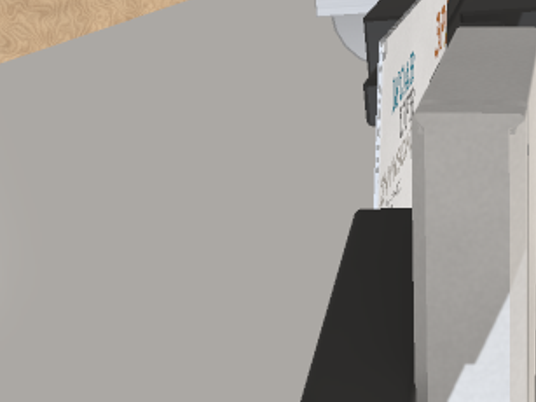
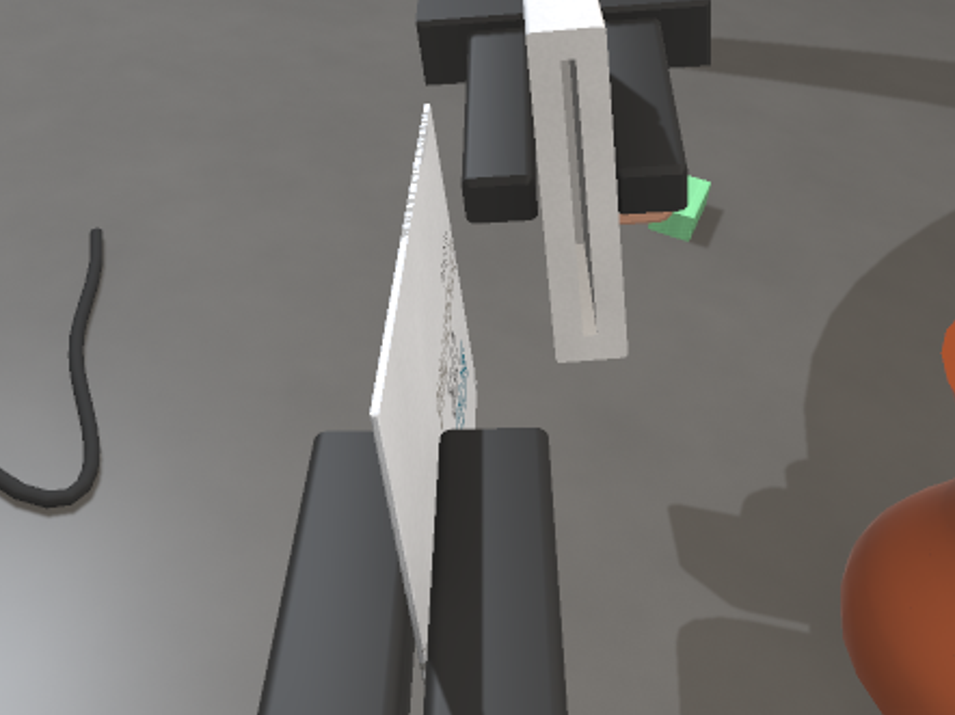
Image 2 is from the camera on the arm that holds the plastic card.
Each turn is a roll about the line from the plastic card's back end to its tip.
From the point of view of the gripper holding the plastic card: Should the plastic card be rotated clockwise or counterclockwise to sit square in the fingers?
clockwise

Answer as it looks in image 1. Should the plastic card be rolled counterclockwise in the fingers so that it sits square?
yes

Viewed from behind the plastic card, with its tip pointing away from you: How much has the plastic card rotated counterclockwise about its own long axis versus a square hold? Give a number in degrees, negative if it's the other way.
+6
